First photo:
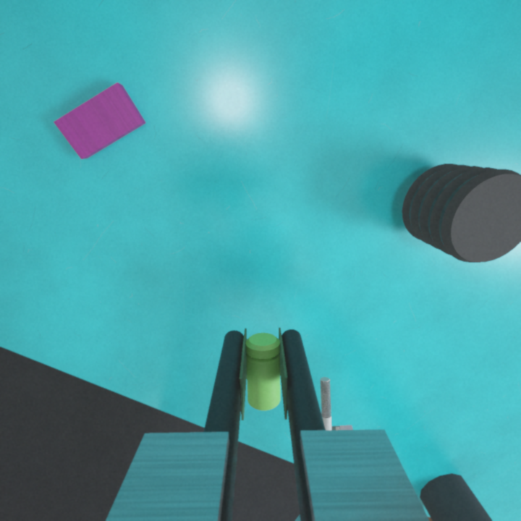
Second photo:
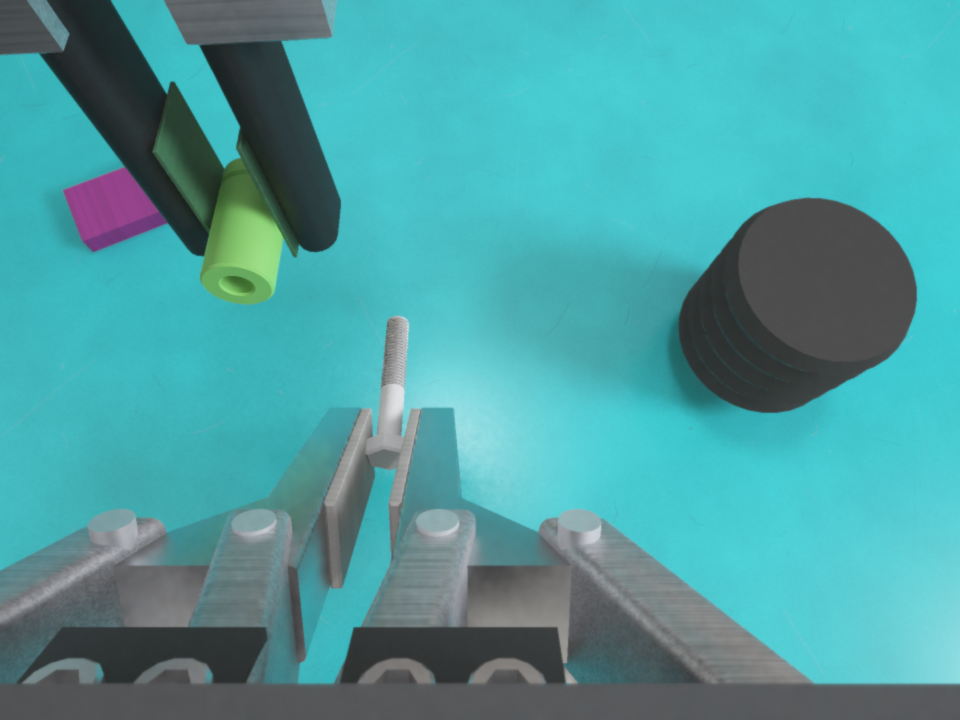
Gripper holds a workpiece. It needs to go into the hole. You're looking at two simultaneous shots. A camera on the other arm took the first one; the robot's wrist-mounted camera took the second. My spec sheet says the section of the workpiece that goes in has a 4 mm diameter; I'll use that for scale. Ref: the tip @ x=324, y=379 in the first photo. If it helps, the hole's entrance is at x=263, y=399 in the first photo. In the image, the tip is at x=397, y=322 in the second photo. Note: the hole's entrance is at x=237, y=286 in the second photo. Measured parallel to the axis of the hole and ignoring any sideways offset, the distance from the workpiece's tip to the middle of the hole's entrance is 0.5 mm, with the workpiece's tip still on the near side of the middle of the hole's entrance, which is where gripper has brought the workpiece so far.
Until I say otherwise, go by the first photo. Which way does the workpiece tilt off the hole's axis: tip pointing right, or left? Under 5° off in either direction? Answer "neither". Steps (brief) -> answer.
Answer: Tip at x=324, y=379
10 mm back along its center line: x=325, y=403
If it were straight, that would be at x=324, y=400
The difference has a component of 1.2 px right
At about 2.51 px/mm, that's 1.2 / 2.51 = 0.5 mm
Its tail end leans asin(0.5 / 10) = 3° that way, so its tip points left
Answer: neither

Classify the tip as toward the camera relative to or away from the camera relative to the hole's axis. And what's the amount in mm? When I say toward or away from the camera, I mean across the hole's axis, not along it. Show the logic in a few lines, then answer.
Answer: The first photo: tip at x=324, y=379, hole at x=263, y=399
The second photo: tip at x=397, y=322, hole at x=237, y=286
Let g be the gap along the axis, d the offset away from the first photo's camera, and s the offset to the right in the first photo
s ≈ 23.0 mm
In the first photo it looks -7.2 mm out along the axis: 0.79 g - 0.61 d + 0.08 s = -7.2
In the second photo it looks 0.5 mm out along the axis: 0.85 g + 0.45 d - 0.29 s = 0.5
Solving: g = 0.3 mm, d = 15.3 mm
Answer: Away, 15.3 mm

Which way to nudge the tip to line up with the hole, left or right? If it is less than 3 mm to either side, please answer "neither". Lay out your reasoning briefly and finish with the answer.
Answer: Tip at x=324, y=379, hole at x=263, y=399
Gap along the axis ≈ 0.5 mm
Pushed straight in, it lands at x=324, y=377
Its miss has a component of 60.8 px right
Scale that way ≈ 2.65 px/mm
Offset = 60.8 / 2.65 = 22.9 mm
Answer: Left

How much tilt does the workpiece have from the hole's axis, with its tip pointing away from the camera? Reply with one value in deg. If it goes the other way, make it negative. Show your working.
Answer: Tip at x=324, y=379
10 mm back along its center line: x=325, y=403
If it were straight, that would be at x=324, y=400
The difference has a component of 3.1 px toward the camera
At about 1.7 px/mm, that's 3.1 / 1.7 = 1.8 mm
Its tail end leans asin(1.8 / 10) = 10° that way, so its tip points away from the camera
Answer: 10
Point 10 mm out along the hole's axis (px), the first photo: x=264, y=423
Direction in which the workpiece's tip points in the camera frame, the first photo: [-0.04, -1.00, -0.04]
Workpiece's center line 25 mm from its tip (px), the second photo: x=388, y=442
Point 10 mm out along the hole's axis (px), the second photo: x=226, y=338
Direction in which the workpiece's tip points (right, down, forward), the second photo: [-0.02, -0.78, 0.63]
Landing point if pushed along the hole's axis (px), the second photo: x=398, y=320
